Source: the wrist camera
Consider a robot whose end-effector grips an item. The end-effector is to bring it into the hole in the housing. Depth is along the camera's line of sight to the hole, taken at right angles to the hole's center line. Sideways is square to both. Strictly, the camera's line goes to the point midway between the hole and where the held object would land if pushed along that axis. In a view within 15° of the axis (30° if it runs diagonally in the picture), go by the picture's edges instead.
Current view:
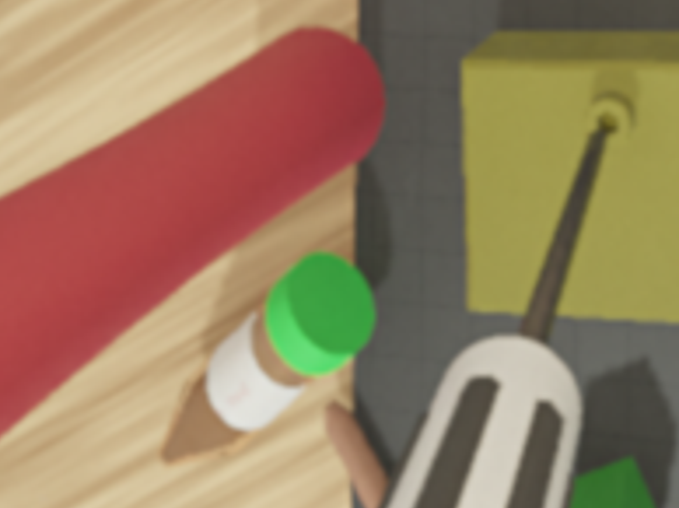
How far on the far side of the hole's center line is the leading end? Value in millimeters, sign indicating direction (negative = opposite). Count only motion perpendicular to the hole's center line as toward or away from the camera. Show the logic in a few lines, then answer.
Leading end at [598, 137], hole at [606, 124]
Gap along the axis ≈ 7.2 mm
Pushed straight in, it lands at [607, 123]
Its miss has a component of 1.4 px towards the camera
Scale that way ≈ 4.94 px/mm
Offset = 1.4 / 4.94 = 0.3 mm
Answer: -0.3
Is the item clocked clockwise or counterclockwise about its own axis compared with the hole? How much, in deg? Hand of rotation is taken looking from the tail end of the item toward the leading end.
Unclear from this view: somewhere between 7° clockwise and 34° counterclockwise. I'd look again from closer, or from another side.
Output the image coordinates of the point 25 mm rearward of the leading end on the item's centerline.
[576, 205]
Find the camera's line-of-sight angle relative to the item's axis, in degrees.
25
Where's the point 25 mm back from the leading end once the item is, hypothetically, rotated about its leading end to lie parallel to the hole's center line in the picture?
[562, 201]
